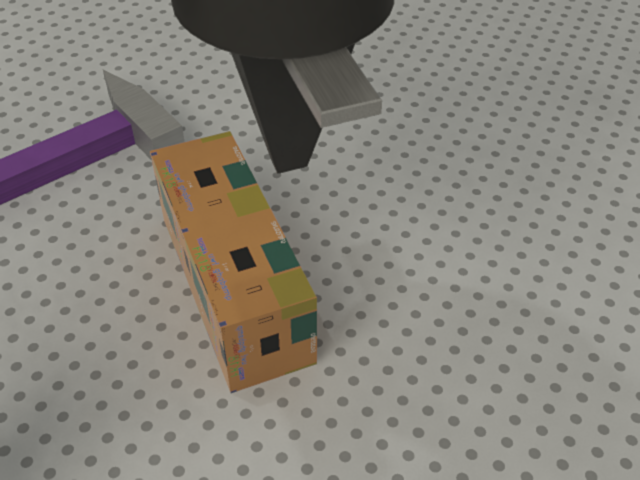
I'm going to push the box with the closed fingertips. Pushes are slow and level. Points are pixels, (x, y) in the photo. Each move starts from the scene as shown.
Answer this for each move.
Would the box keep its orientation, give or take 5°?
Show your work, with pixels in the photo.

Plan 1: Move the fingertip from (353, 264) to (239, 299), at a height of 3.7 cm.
Center of mass: (230, 253)
Looking along the push, its line passes 3.9 cm left of the center of mass.
Pushing on the left turns it clockwise.
Answer: No.

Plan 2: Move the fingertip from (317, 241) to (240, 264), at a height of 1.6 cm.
Center of mass: (230, 253)
The line of the push goes through the center of mass.
That leaves almost no lever to turn it.
Answer: Yes.

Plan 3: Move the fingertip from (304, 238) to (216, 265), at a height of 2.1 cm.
Center of mass: (230, 253)
The line of the push goes through the center of mass.
That leaves almost no lever to turn it.
Answer: Yes.
